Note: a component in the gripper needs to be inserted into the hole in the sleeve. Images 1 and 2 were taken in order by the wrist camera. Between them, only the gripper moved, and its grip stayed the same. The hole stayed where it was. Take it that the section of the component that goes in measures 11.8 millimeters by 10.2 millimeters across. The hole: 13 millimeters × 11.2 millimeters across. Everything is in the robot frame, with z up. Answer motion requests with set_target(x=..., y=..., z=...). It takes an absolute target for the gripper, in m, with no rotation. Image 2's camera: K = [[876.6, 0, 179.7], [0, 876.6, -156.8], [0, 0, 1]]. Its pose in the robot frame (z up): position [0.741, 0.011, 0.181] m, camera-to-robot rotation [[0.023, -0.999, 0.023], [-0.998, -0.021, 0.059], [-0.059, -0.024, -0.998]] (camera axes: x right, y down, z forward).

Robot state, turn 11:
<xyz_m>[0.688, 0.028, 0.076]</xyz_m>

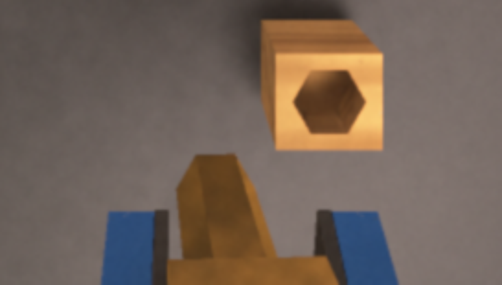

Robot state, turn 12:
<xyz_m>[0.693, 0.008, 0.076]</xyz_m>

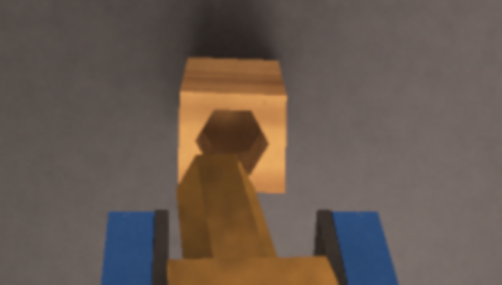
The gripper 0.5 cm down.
set_target(x=0.693, y=0.008, z=0.071)

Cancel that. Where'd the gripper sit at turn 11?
[0.688, 0.028, 0.076]
